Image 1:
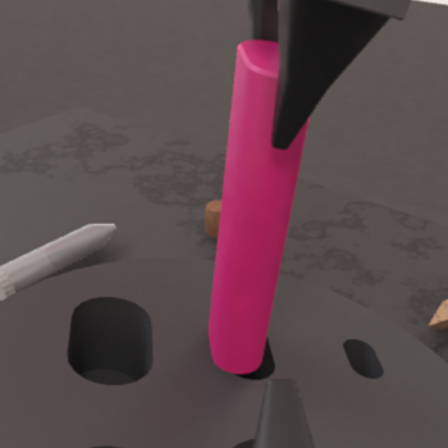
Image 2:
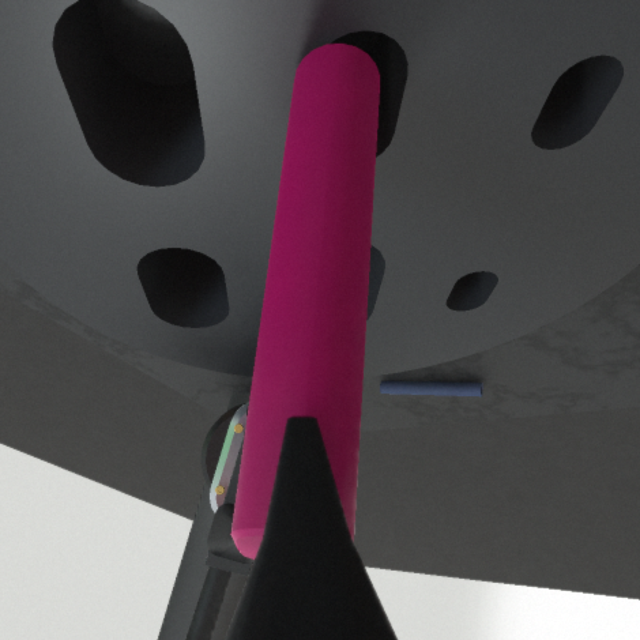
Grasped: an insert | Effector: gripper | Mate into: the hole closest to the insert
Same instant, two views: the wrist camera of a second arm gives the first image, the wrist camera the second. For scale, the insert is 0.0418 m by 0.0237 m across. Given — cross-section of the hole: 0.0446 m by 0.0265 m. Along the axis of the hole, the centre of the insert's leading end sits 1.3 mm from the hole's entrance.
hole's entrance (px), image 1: (245,348)
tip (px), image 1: (234,345)
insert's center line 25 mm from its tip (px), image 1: (240,304)
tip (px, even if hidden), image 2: (333,111)
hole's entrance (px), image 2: (355,107)
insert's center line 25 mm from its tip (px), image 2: (327,176)
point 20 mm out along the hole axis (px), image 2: (358,159)
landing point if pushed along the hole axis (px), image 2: (333,107)
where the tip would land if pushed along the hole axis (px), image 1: (233,347)
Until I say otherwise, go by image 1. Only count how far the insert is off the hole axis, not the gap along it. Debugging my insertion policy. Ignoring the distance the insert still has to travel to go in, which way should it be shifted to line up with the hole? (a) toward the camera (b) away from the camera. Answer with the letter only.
b
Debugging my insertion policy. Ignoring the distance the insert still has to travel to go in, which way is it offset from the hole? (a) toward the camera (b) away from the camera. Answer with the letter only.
a
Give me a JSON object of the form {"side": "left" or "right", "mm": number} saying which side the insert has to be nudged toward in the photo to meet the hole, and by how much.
{"side": "right", "mm": 5.8}
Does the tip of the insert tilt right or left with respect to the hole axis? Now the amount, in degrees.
6 deg right
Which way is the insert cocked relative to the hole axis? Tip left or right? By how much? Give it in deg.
6 deg right
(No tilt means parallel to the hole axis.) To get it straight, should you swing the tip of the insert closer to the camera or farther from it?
closer
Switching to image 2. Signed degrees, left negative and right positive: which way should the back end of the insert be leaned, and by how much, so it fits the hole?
+6°
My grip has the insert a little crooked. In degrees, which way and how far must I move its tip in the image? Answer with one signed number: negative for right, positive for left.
6°
